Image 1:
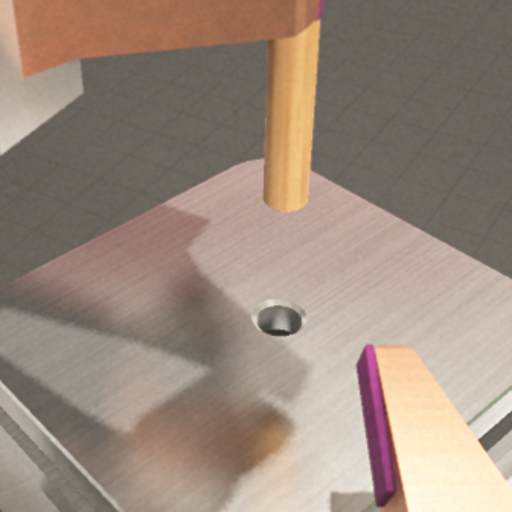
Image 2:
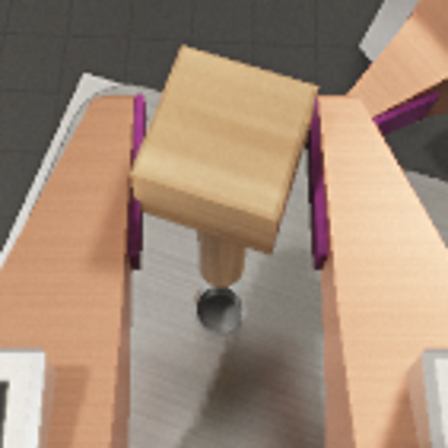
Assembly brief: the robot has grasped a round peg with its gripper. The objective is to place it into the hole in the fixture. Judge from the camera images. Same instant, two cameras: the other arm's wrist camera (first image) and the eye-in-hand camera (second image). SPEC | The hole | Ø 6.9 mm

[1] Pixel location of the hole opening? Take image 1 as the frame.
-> (279, 317)
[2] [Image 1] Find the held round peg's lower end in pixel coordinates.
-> (285, 200)
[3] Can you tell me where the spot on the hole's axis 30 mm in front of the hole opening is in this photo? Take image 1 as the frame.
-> (287, 148)
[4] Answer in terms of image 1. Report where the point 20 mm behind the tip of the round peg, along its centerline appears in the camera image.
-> (291, 68)
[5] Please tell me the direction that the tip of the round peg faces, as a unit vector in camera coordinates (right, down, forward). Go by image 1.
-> [0.05, 0.80, 0.59]
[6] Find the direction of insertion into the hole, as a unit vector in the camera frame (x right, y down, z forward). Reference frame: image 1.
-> [0.05, 0.80, 0.59]
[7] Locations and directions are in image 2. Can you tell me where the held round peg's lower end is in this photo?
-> (221, 265)
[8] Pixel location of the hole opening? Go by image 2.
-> (219, 308)
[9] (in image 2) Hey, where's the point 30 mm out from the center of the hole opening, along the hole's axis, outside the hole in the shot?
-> (222, 245)
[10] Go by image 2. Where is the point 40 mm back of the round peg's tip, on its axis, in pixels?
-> (226, 144)
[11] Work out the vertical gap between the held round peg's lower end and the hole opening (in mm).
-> 21.7 mm
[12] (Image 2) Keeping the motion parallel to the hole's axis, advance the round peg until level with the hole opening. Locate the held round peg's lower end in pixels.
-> (219, 308)
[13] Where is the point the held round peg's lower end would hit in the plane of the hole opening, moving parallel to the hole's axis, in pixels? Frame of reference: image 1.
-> (279, 317)
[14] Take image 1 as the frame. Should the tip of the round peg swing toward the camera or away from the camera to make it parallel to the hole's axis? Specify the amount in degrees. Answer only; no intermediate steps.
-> 0°
